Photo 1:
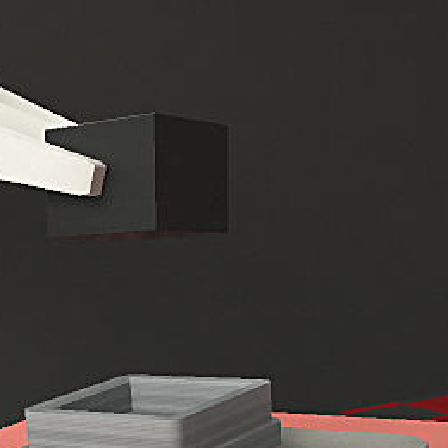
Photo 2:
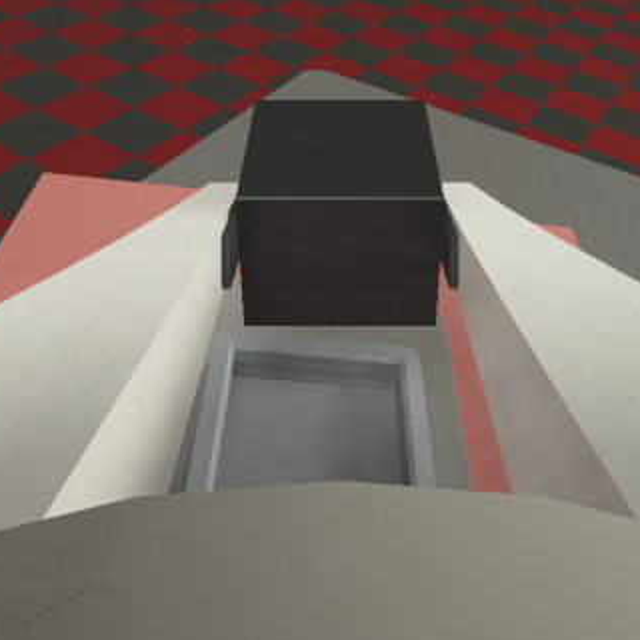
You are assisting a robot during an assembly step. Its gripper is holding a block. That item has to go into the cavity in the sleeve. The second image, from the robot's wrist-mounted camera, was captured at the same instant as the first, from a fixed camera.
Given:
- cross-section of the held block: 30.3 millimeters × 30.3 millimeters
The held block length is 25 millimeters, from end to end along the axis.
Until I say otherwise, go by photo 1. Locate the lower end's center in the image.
(138, 236)

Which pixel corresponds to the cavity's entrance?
(147, 395)

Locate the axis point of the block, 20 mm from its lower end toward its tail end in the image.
(137, 147)

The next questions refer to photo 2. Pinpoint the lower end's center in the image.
(340, 263)

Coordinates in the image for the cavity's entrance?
(315, 422)

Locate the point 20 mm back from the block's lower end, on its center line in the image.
(340, 167)

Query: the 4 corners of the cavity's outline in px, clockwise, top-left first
(234, 345), (400, 361), (415, 517), (209, 500)

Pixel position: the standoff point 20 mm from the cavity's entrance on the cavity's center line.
(328, 345)

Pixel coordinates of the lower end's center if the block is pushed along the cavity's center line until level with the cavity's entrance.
(315, 419)

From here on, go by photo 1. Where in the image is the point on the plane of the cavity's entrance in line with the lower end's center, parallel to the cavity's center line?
(150, 395)

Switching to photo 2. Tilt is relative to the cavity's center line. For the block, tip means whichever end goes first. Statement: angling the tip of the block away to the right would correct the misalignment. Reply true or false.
false

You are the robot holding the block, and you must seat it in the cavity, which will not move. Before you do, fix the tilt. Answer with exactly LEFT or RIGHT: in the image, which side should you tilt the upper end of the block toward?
RIGHT

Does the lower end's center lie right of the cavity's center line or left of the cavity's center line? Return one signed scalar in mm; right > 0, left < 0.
0

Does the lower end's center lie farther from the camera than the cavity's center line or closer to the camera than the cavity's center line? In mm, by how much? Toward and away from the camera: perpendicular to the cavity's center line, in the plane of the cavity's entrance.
Farther, 1 mm

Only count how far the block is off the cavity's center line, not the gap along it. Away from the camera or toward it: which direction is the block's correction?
Toward the camera.

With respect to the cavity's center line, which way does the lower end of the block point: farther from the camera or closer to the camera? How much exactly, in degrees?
Farther, 2°
